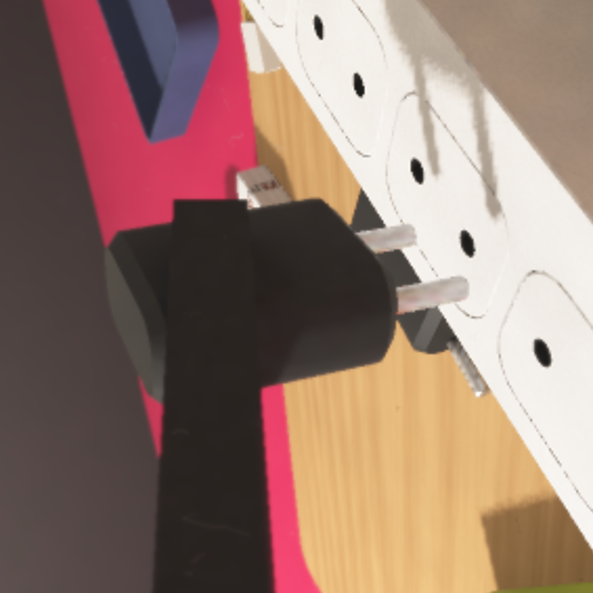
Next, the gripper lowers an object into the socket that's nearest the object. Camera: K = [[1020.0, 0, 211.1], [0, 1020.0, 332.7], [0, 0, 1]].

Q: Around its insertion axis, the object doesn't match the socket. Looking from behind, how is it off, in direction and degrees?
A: Counter-clockwise by 20°
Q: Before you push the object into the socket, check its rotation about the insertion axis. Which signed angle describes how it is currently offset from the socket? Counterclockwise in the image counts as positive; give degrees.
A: +20°
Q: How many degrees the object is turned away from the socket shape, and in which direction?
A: 20° counterclockwise
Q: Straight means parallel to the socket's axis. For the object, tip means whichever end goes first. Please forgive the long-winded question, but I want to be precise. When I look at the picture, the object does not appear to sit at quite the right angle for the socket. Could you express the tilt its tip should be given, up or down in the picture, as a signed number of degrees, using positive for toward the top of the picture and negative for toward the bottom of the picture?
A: +7°
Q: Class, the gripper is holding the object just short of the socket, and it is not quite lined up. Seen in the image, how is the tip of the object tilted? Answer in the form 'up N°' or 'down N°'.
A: down 7°
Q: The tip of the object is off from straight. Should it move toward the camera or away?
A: toward
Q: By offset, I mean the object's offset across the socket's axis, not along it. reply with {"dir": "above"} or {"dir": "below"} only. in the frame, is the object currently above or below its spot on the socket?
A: {"dir": "below"}
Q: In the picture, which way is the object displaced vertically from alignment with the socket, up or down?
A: Down
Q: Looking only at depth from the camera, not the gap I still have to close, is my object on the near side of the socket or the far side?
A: It's on the near side.
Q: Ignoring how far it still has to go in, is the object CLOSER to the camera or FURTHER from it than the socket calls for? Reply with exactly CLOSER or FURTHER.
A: CLOSER
